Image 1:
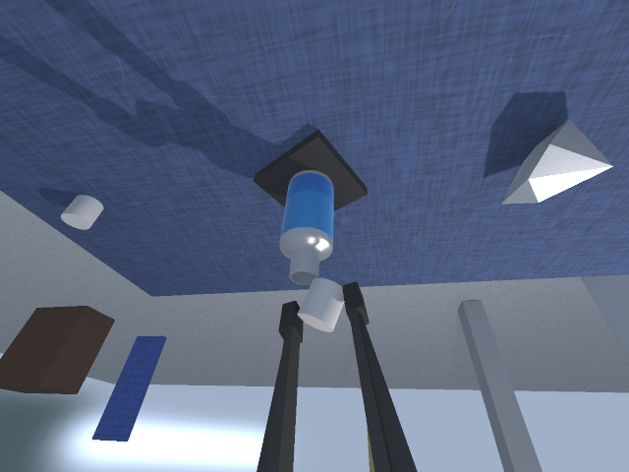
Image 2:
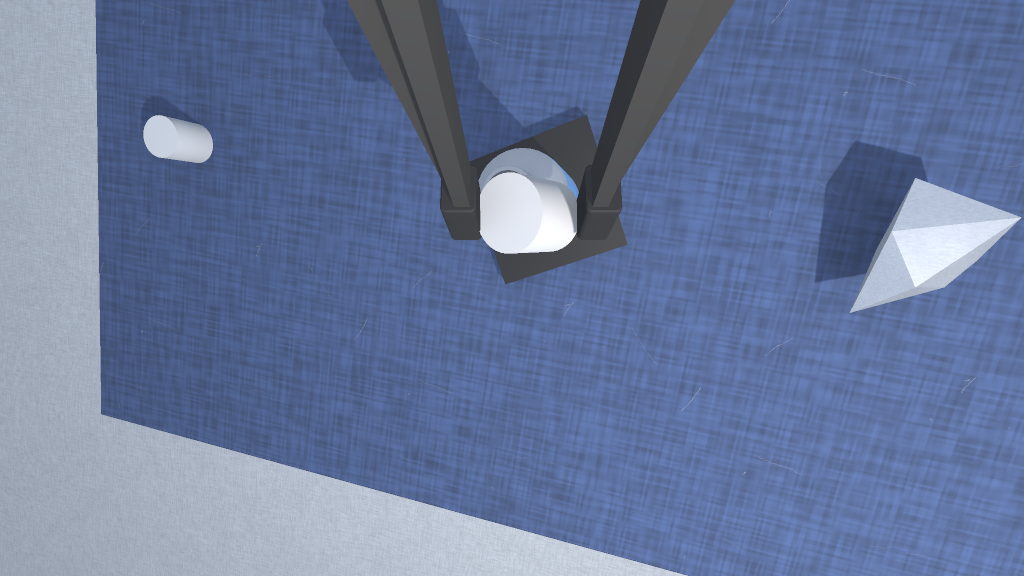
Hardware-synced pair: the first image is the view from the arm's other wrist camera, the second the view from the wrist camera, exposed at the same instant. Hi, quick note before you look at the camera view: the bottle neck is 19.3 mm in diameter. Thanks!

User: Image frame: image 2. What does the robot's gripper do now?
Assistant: Tilt the grasped lid's back end 21.5° to the right, pivoting on its leading end. Move the grasped lid 15 mm to the left and 8 mm toward the top of the picture. Then push it straight on.
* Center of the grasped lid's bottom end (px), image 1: (329, 287)
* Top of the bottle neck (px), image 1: (303, 278)
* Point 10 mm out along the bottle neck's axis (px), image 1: (302, 292)
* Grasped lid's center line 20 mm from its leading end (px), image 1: (317, 315)
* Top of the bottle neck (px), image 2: (507, 193)
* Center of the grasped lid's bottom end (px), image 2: (549, 216)
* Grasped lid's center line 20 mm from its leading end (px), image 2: (516, 214)
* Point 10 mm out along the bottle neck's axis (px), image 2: (501, 191)
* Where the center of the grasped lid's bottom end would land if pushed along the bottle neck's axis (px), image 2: (550, 216)
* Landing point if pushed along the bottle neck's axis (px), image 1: (330, 281)

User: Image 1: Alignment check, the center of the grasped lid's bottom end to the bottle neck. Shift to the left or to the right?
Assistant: Left

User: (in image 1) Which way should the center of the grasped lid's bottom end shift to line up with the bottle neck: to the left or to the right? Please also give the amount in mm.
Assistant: Left, 17 mm
